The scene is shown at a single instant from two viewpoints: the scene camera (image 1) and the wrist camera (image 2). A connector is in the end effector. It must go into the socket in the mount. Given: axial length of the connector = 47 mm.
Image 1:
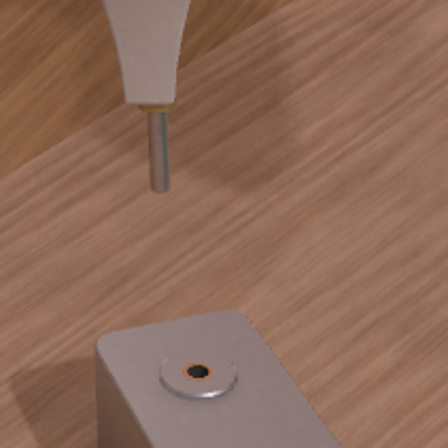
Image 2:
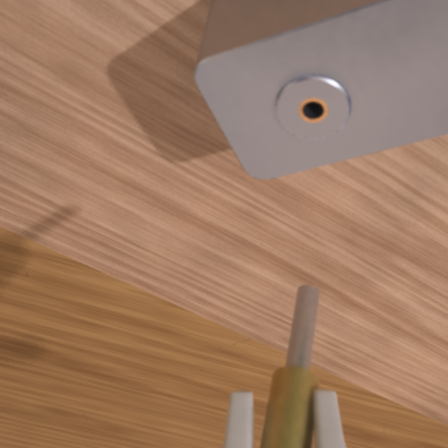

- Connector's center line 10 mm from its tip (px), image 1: [158, 143]
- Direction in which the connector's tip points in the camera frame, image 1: [0.07, 0.96, 0.25]
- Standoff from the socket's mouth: 42 mm
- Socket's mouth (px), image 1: [198, 371]
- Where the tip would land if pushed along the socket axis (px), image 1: [164, 373]

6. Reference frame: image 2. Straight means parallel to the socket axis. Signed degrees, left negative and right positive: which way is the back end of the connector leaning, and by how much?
-5°

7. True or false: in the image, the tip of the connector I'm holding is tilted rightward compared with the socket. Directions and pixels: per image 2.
True

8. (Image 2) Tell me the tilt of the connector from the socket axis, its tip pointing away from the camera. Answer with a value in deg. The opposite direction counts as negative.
-1
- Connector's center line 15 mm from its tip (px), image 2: [298, 362]
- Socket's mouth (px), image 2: [313, 110]
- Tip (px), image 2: [308, 289]
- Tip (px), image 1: [160, 190]
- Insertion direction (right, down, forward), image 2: [0.07, -0.77, 0.63]
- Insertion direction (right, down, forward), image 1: [0.05, 0.94, 0.34]
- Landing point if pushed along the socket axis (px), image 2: [315, 136]

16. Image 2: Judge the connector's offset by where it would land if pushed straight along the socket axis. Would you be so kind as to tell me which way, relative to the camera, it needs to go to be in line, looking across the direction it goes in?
Toward the camera

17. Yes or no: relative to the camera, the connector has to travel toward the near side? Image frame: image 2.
Yes
